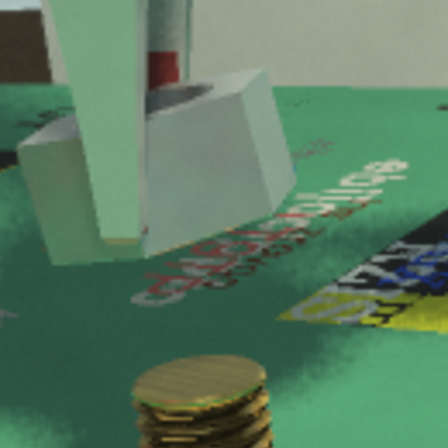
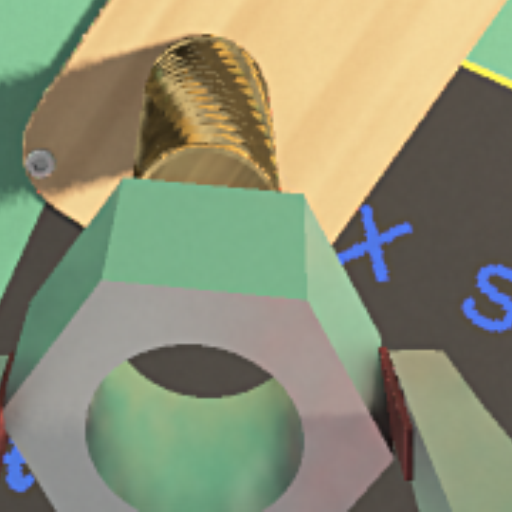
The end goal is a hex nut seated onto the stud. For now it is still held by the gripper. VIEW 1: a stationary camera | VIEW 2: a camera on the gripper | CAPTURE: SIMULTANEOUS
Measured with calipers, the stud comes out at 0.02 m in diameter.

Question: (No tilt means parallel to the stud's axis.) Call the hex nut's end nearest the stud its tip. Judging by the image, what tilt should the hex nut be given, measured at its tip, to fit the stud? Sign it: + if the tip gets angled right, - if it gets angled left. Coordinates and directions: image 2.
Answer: -3°
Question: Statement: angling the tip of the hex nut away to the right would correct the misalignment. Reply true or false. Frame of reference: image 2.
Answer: false
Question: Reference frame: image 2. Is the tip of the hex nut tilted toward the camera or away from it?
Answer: toward
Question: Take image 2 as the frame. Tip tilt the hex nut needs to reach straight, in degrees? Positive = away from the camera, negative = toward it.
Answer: +9°
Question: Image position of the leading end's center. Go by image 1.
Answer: [177, 224]
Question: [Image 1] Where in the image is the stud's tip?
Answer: [197, 376]
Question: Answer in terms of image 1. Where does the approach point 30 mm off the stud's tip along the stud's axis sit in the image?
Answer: [169, 173]
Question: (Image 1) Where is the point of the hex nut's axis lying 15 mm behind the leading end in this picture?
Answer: [146, 120]
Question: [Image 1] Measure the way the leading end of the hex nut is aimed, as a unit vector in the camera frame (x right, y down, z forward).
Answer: [0.26, 0.92, 0.30]
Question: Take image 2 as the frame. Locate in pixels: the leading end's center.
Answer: [203, 317]
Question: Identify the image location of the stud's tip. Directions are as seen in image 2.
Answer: [205, 222]
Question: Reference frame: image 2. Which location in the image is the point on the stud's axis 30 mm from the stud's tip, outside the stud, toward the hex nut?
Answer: [204, 355]
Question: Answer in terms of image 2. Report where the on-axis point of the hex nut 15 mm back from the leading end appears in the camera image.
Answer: [195, 421]
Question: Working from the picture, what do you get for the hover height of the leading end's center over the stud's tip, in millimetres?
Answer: 22.6 mm
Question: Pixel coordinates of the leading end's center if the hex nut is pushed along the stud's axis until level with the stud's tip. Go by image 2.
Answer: [204, 222]
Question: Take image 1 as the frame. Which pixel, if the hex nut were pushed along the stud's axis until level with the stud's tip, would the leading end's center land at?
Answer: [198, 376]
